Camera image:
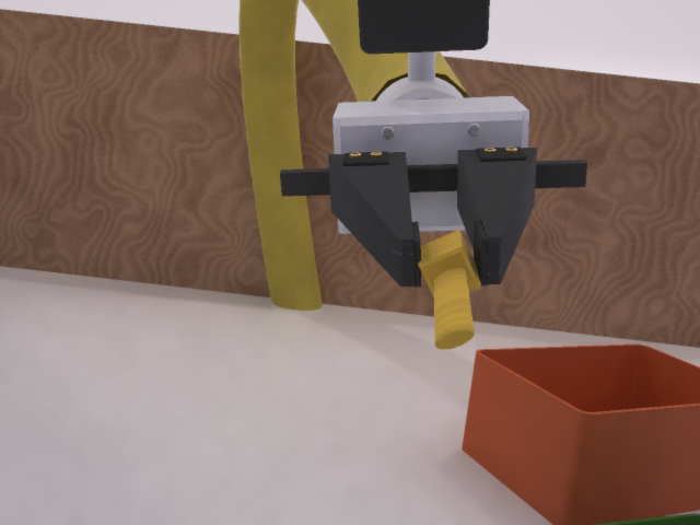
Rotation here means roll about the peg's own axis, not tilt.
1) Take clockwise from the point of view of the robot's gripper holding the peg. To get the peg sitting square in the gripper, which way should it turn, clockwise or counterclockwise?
counterclockwise

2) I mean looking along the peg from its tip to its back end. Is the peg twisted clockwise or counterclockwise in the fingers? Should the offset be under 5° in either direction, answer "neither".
counterclockwise

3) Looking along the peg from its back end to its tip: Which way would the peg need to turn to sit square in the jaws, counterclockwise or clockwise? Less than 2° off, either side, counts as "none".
counterclockwise

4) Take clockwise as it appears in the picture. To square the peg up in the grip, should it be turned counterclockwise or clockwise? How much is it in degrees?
clockwise, 24°
